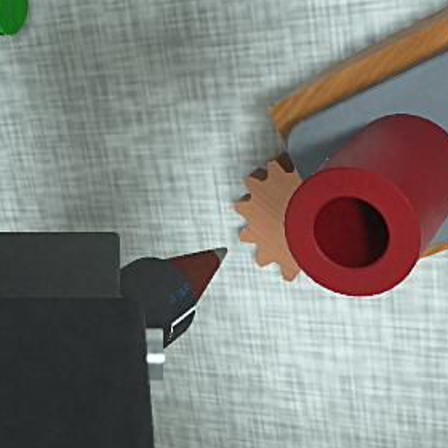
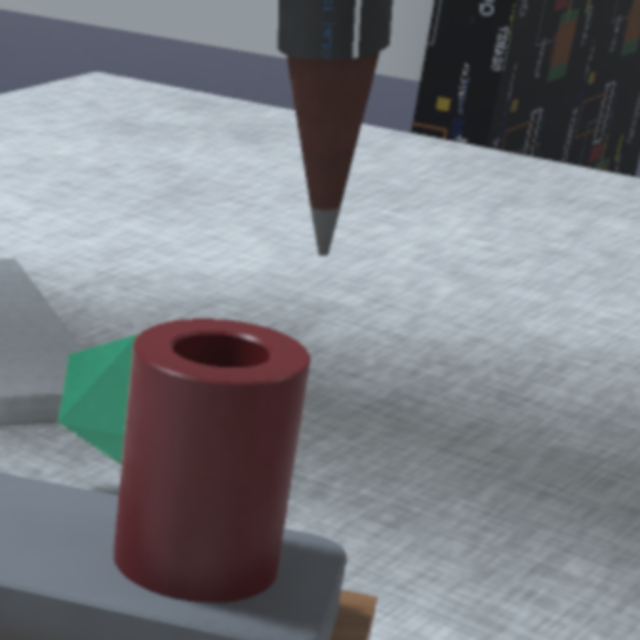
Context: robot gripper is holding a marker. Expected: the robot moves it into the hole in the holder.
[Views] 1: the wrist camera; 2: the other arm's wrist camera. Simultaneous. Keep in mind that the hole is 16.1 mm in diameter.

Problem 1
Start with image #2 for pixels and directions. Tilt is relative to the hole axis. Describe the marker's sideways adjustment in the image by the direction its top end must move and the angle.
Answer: Right, 5.7°
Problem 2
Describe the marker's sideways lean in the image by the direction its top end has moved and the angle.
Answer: Left, 5.7°
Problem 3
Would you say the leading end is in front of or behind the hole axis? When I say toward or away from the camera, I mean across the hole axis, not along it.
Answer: In front
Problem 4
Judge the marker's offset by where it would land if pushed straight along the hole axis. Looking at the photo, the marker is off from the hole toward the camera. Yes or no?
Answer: Yes
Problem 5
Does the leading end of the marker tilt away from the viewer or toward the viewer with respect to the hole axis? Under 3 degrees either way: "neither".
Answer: Away
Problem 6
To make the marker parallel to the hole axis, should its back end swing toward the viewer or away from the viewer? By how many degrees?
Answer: Away, 4.3 degrees
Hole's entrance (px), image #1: (349, 234)
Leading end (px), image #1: (224, 250)
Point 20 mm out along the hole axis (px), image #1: (317, 271)
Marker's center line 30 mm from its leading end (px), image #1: (159, 296)
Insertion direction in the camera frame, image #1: [0.50, -0.40, 0.76]
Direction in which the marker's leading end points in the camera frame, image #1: [0.48, -0.30, 0.83]
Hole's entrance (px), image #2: (221, 348)
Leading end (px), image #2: (323, 254)
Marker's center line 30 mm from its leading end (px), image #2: (332, 56)
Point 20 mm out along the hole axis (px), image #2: (236, 233)
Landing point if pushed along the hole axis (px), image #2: (302, 387)
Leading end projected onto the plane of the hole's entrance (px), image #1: (265, 212)
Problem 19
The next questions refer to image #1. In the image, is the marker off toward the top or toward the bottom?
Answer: Top
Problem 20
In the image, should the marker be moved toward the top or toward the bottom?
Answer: Bottom
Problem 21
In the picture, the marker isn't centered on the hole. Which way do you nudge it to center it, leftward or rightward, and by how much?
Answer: Rightward, 18.9 mm
